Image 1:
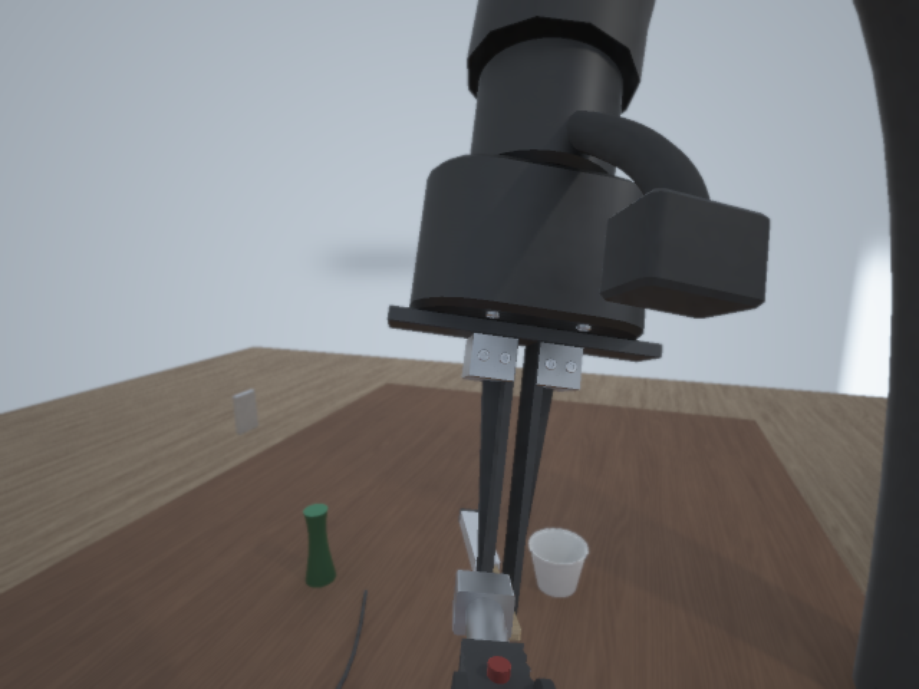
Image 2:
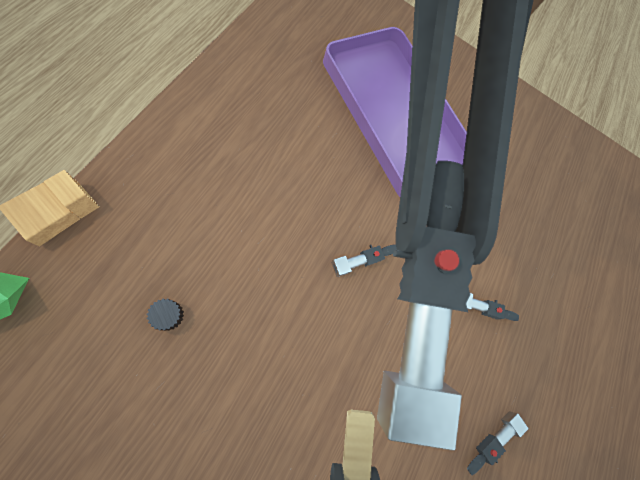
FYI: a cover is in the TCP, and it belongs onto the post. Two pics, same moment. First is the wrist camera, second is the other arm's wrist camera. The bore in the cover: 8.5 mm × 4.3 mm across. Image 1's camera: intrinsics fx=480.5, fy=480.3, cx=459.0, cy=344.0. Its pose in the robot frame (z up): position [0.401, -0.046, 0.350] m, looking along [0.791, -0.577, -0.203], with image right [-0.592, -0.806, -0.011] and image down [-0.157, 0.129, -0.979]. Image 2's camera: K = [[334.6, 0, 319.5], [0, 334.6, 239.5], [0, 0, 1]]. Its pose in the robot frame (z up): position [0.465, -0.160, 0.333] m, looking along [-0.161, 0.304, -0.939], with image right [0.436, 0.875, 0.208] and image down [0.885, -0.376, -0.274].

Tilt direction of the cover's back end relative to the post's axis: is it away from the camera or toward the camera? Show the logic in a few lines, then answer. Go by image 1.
If it were straight, the cover would be seen about 29° from end-on
It's seen about 28° from end-on
Its back end leans 29 - 28 = 1° toward the camera, so its leading end points away from the camera
Answer: toward
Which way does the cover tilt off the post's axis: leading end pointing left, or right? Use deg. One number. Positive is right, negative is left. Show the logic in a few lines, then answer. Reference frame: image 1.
Leading end at (481, 591)
30 mm back along its center line: (489, 652)
If it were straight, that would be at (498, 652)
The difference has a component of 8.1 px left
At about 3.9 px/mm, that's 8.1 / 3.9 = 2.1 mm
Its back end leans asin(2.1 / 30) = 4° that way, so its leading end points right
Answer: +4
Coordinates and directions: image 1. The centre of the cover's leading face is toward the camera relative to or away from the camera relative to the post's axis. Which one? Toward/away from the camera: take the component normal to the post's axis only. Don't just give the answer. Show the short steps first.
Image 1: leading end at (481, 591), post at (509, 636)
Image 2: leading end at (413, 433), post at (361, 411)
Let g be the gap along the axis, d the offset away from image 1's camera, and s the offset to the right in image 1
s ≈ -4.5 mm
In image 1 it looks -14.4 mm out along the axis: 0.56 g + 0.83 d + 0.02 s = -14.4
In image 2 it looks -3.2 mm out along the axis: 0.94 g + 0.28 d - 0.19 s = -3.2
Solving: g = 1.0 mm, d = -17.9 mm
Answer: toward
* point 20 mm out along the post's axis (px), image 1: (524, 680)
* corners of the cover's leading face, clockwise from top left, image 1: (456, 569), (509, 573), (505, 613), (452, 609)
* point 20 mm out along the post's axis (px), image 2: (366, 344)
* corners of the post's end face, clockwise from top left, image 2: (350, 409), (370, 411), (371, 413), (351, 411)
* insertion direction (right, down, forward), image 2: [-0.10, 0.99, -0.11]
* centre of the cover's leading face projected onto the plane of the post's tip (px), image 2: (413, 437)
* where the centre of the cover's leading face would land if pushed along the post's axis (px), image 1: (480, 590)
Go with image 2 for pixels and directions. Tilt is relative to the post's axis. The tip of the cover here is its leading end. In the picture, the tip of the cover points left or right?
left
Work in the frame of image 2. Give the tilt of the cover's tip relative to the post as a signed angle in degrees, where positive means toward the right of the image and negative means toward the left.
-4°
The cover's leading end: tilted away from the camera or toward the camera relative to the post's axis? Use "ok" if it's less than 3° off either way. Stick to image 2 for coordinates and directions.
ok
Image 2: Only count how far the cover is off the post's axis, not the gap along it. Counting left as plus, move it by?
14.8 mm
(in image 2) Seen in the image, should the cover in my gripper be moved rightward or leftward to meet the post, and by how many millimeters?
Leftward, 14.8 mm
